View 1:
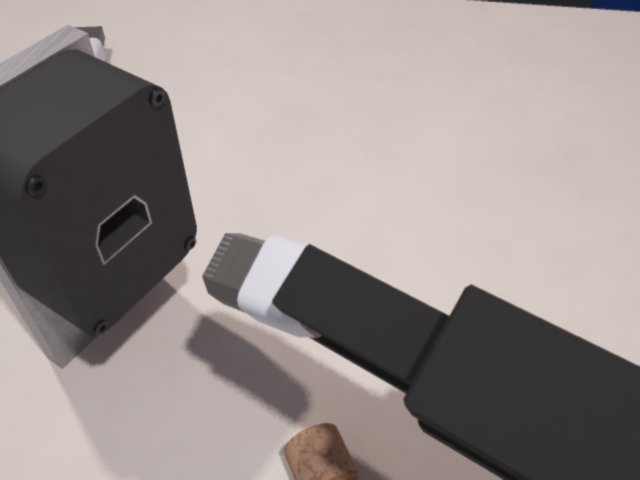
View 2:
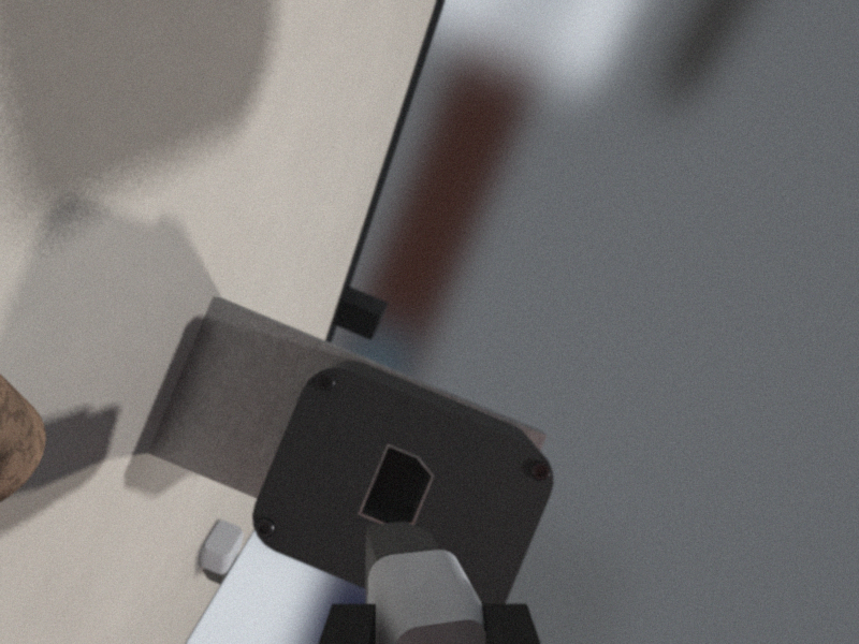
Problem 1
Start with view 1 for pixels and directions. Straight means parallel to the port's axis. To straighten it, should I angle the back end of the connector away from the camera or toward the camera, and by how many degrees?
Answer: Away from the camera, 13 degrees

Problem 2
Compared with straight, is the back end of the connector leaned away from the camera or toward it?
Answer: Toward the camera

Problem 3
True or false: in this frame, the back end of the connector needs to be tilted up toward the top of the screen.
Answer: False

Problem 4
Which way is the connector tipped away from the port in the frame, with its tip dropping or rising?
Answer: dropping

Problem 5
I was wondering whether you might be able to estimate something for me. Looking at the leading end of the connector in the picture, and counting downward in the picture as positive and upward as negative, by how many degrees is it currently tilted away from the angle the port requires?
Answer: +8°

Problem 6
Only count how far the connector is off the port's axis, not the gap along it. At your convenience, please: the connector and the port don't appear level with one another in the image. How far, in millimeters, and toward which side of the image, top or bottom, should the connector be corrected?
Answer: Toward the bottom, 5.6 mm

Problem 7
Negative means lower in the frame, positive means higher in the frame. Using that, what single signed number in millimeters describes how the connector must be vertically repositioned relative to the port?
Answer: -5.6 mm

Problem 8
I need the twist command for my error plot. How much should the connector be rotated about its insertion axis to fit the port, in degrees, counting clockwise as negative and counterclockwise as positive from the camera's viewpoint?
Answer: -23°

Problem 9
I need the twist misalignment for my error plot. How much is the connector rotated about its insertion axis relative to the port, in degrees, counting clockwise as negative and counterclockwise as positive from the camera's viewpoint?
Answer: 23°
